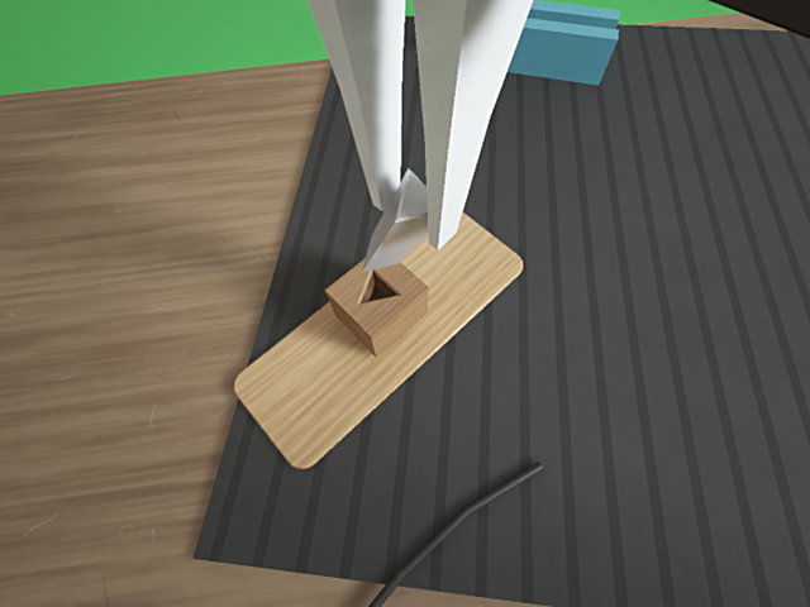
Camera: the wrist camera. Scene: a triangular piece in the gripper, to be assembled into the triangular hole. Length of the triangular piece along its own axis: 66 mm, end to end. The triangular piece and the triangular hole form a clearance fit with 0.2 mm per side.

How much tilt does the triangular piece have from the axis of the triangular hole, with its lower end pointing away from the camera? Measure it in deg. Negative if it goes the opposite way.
20
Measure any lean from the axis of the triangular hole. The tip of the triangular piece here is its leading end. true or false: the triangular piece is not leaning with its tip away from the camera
false
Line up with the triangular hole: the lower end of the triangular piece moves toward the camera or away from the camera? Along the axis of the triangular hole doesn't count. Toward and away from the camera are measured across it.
toward
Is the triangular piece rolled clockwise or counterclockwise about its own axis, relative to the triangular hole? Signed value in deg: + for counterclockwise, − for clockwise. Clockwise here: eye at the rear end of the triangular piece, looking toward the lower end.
5
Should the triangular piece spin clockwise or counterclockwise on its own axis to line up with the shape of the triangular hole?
clockwise
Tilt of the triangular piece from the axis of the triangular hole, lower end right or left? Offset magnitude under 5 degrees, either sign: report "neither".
left
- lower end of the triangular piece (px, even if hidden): [377, 257]
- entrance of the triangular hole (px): [376, 288]
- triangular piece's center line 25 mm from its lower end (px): [389, 240]
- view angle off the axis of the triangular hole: 29 degrees
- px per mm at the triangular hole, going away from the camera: 1.9
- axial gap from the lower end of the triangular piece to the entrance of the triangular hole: 15.0 mm
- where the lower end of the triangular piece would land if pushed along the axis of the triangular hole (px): [380, 274]
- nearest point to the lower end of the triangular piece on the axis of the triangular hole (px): [373, 271]
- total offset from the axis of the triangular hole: 7.3 mm
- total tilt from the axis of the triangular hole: 23 degrees
